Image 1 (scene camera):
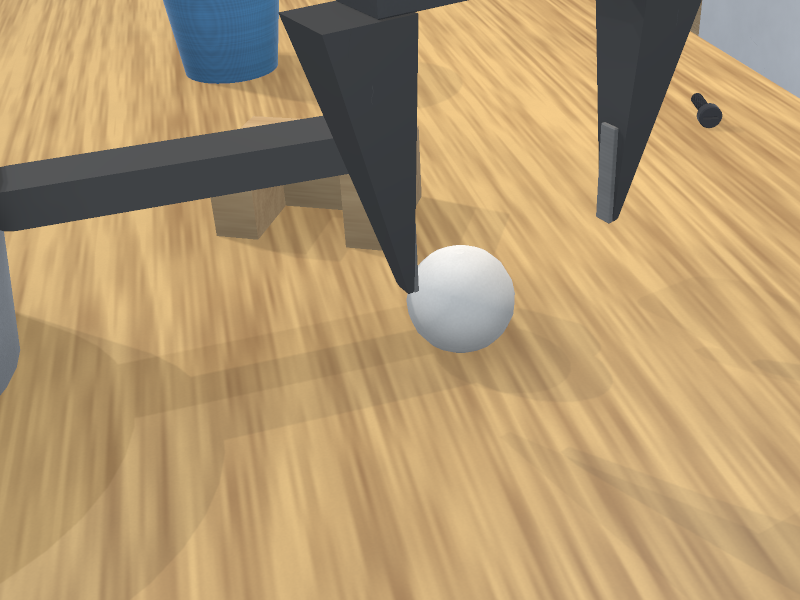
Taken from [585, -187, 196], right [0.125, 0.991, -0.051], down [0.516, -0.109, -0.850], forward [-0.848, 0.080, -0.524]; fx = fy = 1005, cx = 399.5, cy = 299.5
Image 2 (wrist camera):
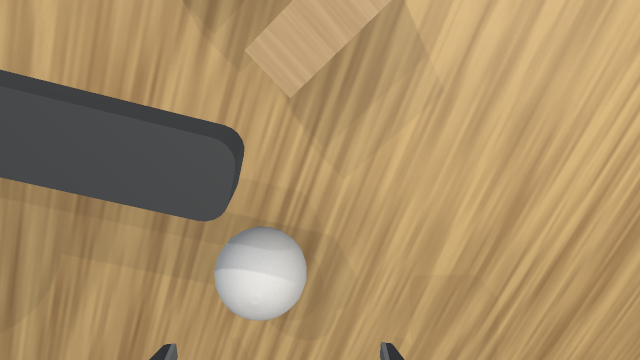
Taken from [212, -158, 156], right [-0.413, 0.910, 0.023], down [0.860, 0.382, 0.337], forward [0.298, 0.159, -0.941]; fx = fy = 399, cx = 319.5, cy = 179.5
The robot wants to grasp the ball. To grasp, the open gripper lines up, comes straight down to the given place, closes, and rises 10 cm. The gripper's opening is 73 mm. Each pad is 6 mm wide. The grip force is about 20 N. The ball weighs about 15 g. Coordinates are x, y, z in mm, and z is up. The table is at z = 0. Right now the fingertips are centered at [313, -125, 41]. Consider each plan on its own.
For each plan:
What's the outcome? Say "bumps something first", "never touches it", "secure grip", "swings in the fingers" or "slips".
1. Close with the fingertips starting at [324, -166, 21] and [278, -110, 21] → secure grip
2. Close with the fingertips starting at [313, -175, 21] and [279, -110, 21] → secure grip
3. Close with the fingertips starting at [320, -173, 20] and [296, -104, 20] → secure grip
